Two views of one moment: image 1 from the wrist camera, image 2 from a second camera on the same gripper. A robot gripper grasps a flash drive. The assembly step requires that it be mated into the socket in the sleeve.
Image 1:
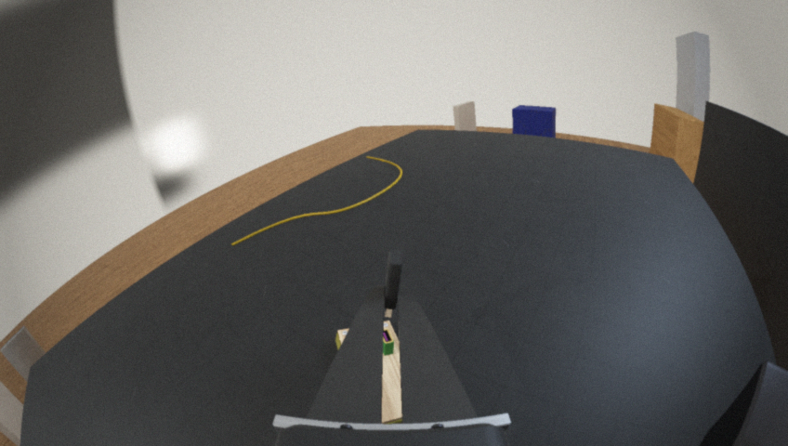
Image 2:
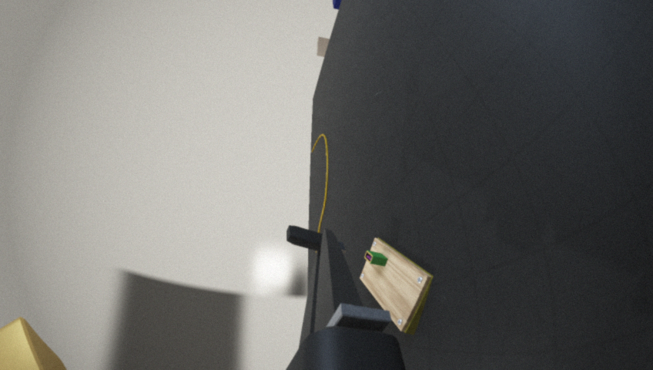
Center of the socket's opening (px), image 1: (386,335)
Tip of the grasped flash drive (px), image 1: (388,311)
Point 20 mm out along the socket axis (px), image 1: (386,318)
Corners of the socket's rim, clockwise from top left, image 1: (381,331), (387,329), (392,340), (385,342)
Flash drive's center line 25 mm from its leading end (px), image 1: (391,287)
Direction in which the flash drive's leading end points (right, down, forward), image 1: [-0.10, 0.86, 0.49]
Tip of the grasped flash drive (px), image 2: (343,248)
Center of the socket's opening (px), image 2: (368,256)
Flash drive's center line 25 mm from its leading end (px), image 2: (318,241)
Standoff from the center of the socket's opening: 25 mm
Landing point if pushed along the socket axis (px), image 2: (368,254)
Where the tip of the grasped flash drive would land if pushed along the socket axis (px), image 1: (387,333)
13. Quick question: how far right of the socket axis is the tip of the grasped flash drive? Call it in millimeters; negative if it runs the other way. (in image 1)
+1
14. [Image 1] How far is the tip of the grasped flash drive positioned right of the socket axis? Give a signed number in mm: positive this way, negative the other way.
+1
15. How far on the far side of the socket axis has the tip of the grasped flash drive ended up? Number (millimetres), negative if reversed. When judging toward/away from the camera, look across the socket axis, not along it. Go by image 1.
+3
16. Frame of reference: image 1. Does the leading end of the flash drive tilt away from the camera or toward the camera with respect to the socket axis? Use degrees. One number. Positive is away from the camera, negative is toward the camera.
+4
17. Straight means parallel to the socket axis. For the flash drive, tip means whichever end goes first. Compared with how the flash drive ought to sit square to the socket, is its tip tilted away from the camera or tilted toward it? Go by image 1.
Away from the camera
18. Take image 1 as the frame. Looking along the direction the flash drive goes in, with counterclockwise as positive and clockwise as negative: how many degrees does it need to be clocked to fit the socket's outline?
18°
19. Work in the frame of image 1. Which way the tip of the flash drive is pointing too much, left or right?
It points too much to the left.
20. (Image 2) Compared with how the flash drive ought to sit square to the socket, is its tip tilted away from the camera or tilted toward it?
Away from the camera
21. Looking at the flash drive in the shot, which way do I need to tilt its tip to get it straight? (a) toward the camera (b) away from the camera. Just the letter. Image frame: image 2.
a
